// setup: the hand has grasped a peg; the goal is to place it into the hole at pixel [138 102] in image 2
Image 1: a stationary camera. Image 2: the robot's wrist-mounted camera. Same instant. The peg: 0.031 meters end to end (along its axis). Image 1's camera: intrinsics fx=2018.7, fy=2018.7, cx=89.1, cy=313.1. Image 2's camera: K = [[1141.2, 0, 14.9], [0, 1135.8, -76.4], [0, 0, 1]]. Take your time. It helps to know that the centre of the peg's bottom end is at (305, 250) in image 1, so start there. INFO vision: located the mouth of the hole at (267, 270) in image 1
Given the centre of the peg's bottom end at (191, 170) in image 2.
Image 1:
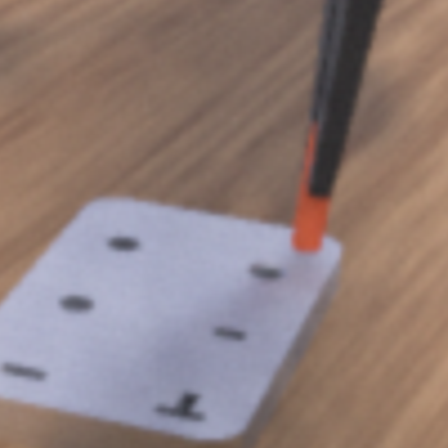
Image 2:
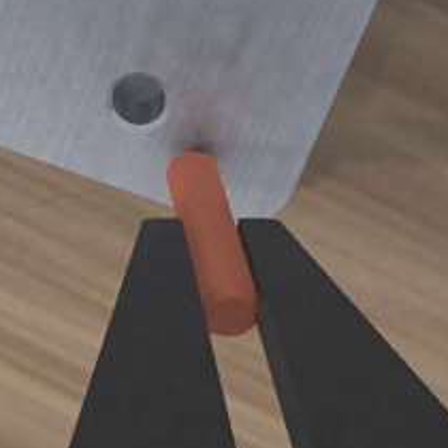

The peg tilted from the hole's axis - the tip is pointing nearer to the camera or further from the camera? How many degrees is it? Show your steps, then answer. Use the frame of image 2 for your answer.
Tip at (191, 170)
30 mm back along its center line: (227, 308)
If it were straight, that would be at (195, 287)
The difference has a component of 21.7 px further from the camera
At about 7.41 px/mm, that's 21.7 / 7.41 = 2.9 mm
Its tail end leans asin(2.9 / 30) = 6° that way, so its tip points nearer to the camera
Answer: Nearer, 6 degrees
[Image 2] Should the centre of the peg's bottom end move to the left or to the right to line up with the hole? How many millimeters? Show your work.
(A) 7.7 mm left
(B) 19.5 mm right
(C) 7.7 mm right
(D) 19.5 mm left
Tip at (191, 170), hole at (138, 102)
Gap along the axis ≈ 2.1 mm
Pushed straight in, it lands at (191, 163)
Its miss has a component of 53.7 px to the right
Scale that way ≈ 6.97 px/mm
Offset = 53.7 / 6.97 = 7.7 mm
Answer: A
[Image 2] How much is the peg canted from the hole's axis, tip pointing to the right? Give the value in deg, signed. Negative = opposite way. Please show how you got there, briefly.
Tip at (191, 170)
30 mm back along its center line: (227, 308)
If it were straight, that would be at (195, 287)
The difference has a component of 33.4 px to the right
At about 8.56 px/mm, that's 33.4 / 8.56 = 3.9 mm
Its tail end leans asin(3.9 / 30) = 7° that way, so its tip points to the left
Answer: -7
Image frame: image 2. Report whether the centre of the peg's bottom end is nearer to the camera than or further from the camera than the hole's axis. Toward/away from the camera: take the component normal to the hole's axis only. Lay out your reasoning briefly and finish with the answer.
Image 2: tip at (191, 170), hole at (138, 102)
Image 1: tip at (305, 250), hole at (267, 270)
Let g be the gap along the axis, d the offset away from image 2's camera, and s the offset to the right in image 2
s ≈ 7.7 mm
In image 2 it looks 9.0 mm out along the axis: 0.4 g + 0.91 d - 0.05 s = 9.0
In image 1 it looks 5.7 mm out along the axis: 0.9 g + 0.05 d + 0.43 s = 5.7
Solving: g = 2.1 mm, d = 9.4 mm
Answer: Further
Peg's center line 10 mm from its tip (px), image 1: (312, 210)
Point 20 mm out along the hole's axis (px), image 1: (275, 193)
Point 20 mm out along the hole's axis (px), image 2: (133, 166)
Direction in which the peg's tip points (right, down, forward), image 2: [0.00, -0.35, 0.94]
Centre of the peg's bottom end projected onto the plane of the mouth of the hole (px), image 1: (304, 258)
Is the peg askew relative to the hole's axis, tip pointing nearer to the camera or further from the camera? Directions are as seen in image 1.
Nearer
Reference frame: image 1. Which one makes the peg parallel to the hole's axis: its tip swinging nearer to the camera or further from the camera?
Further
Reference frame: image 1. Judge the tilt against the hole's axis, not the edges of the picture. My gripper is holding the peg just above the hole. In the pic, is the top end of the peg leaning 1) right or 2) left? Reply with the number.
1
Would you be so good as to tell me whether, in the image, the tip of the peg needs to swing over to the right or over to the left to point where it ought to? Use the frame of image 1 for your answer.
It needs to swing 5° over to the right.
